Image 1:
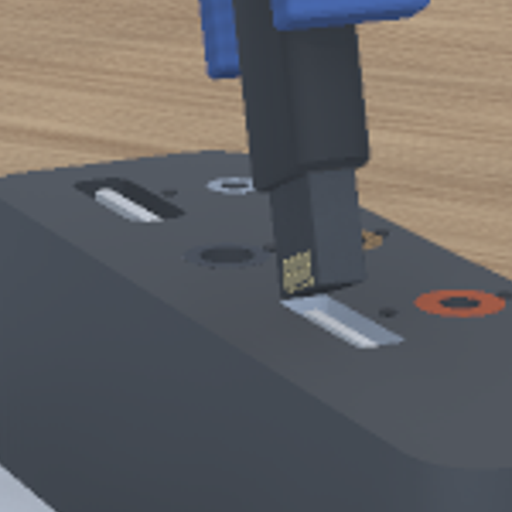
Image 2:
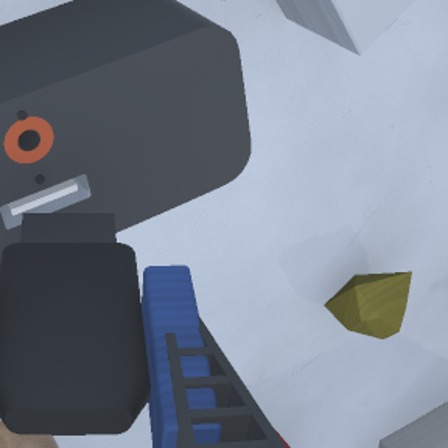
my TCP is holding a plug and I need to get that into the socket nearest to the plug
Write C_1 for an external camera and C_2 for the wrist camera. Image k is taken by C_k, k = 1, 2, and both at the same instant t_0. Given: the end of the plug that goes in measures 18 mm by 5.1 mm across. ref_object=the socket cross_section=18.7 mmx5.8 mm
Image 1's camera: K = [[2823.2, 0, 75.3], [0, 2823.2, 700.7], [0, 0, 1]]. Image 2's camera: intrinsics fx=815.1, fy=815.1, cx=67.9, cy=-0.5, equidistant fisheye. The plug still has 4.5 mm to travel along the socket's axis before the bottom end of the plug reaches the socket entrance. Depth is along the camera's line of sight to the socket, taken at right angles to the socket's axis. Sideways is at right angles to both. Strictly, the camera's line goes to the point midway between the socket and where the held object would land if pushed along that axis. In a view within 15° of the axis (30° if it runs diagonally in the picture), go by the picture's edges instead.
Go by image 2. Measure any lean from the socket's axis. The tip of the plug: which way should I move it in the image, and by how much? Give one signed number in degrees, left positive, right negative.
19°

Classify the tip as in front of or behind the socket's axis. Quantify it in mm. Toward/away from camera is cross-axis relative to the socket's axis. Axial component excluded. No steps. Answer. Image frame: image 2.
4.1 mm behind

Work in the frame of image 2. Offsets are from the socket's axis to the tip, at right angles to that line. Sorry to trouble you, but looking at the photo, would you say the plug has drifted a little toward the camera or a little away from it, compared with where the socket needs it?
away

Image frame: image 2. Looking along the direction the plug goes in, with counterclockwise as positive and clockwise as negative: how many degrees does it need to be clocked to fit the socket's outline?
12°

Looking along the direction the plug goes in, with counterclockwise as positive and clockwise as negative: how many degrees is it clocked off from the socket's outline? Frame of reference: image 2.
-12°

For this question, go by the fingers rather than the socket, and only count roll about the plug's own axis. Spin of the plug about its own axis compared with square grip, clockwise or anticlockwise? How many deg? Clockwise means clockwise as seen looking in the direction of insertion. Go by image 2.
0°
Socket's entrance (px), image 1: (341, 320)
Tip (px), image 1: (322, 290)
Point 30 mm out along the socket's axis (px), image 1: (348, 44)
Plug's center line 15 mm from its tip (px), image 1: (307, 149)
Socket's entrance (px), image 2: (46, 201)
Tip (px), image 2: (68, 222)
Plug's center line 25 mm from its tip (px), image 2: (68, 303)
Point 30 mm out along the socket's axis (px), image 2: (104, 285)
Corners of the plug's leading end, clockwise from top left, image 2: (22, 212), (114, 212), (113, 232), (23, 232)
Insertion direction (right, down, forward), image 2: [-0.35, -0.27, 0.90]
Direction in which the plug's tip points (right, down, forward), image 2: [0.00, -0.33, 0.94]
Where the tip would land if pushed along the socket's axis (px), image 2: (60, 211)
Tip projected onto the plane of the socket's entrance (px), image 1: (321, 330)
